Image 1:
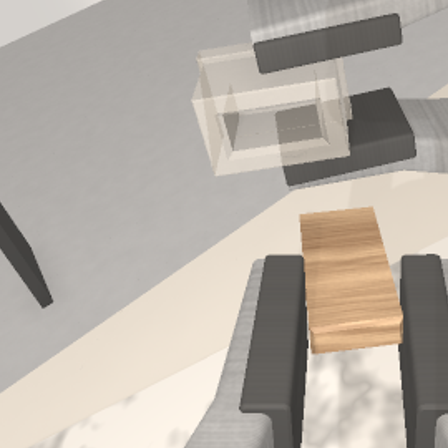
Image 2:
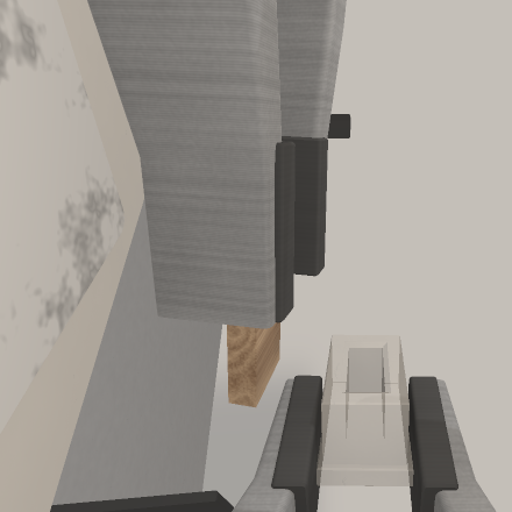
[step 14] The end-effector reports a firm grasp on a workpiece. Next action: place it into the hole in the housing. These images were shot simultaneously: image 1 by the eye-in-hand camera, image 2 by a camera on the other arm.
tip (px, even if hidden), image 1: (336, 219)
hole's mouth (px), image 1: (272, 129)
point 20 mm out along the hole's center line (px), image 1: (267, 184)
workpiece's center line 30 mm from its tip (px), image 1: (351, 306)
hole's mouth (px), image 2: (365, 364)
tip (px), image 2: (255, 382)
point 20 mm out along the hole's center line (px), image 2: (366, 298)
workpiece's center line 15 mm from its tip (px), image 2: (256, 332)
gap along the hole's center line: 0.13 cm
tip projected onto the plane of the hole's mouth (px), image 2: (256, 386)
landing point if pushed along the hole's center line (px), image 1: (336, 216)
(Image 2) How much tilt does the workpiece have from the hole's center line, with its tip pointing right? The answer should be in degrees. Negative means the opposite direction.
-4
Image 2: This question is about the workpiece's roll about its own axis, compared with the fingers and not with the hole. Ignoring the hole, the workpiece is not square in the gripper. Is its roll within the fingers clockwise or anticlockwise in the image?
Anticlockwise
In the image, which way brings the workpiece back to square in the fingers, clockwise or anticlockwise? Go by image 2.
clockwise
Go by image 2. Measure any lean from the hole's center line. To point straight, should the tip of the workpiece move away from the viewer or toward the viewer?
toward
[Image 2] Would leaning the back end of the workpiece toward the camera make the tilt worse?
Yes
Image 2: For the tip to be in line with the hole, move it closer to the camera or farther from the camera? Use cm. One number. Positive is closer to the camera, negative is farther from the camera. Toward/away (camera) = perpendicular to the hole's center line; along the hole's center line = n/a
-0.64
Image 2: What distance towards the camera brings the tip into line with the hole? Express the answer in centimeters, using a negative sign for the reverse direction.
-0.64
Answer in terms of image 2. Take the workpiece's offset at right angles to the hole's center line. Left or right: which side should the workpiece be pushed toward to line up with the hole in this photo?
right
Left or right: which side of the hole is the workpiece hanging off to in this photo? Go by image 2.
left
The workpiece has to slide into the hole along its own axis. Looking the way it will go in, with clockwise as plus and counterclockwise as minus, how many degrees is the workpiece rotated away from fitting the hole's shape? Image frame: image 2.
+6°
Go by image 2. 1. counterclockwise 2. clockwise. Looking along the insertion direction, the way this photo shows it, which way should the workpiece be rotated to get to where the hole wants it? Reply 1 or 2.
1
